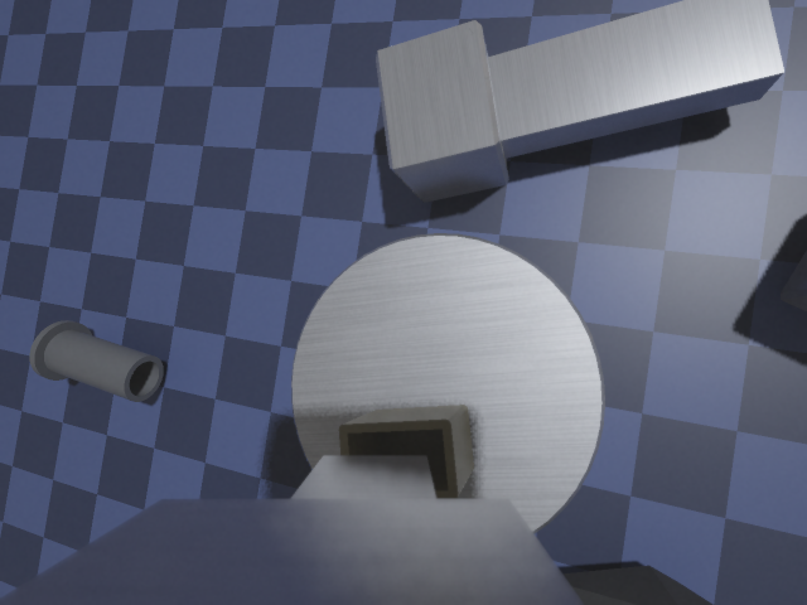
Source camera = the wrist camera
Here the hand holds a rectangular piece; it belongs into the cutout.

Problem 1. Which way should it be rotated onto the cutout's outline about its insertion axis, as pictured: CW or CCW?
CCW
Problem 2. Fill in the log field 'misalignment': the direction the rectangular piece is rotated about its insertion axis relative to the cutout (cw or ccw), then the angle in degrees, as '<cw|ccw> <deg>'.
cw 5.3
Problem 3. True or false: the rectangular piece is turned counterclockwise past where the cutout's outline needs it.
False
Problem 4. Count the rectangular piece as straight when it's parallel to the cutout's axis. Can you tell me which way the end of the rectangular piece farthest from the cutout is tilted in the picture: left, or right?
Right
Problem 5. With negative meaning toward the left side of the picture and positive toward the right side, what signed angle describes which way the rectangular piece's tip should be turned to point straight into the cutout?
+16.6°
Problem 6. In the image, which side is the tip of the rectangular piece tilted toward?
Left
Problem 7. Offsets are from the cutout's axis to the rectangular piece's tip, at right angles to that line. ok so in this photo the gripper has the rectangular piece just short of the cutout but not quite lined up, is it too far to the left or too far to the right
too far to the left
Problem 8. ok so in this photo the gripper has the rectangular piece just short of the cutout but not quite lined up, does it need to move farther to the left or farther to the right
farther to the right
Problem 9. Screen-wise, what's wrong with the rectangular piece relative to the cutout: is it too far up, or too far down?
It's too far down on the screen.
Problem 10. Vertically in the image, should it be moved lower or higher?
Higher
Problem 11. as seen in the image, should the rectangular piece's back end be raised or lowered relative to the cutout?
it should be lowered.
